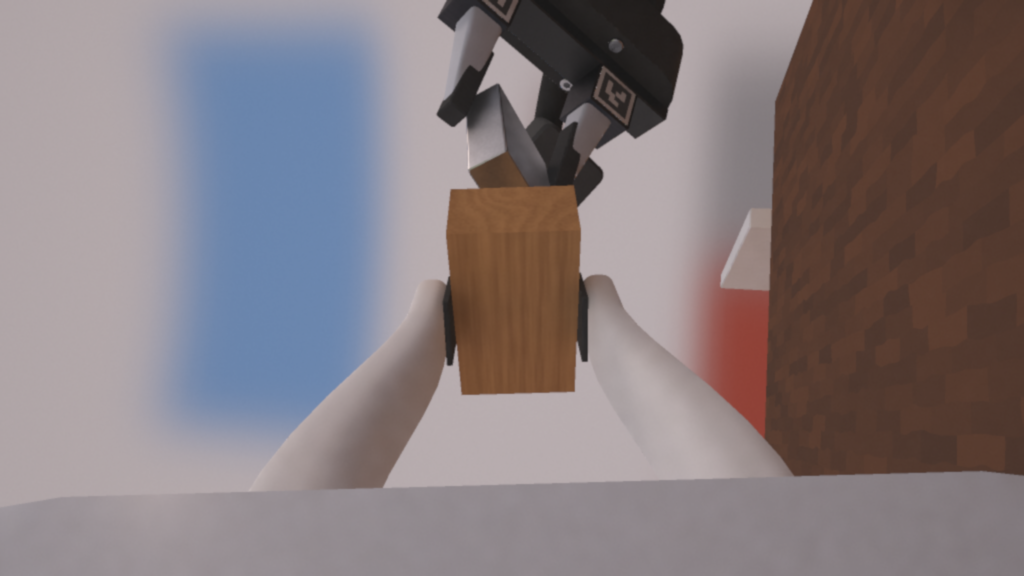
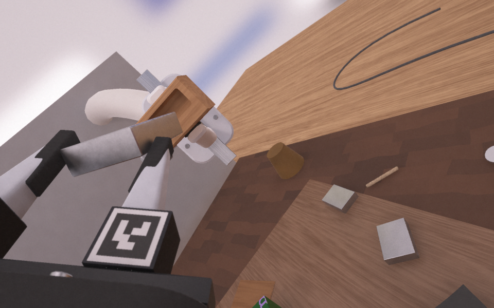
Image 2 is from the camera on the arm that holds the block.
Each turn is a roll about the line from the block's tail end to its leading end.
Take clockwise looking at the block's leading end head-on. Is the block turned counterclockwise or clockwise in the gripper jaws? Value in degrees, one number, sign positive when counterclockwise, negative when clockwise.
-21

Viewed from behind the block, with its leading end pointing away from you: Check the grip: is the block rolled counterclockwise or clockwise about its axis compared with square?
Counterclockwise

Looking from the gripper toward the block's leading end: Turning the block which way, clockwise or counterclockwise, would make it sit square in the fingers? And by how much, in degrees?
21 deg clockwise
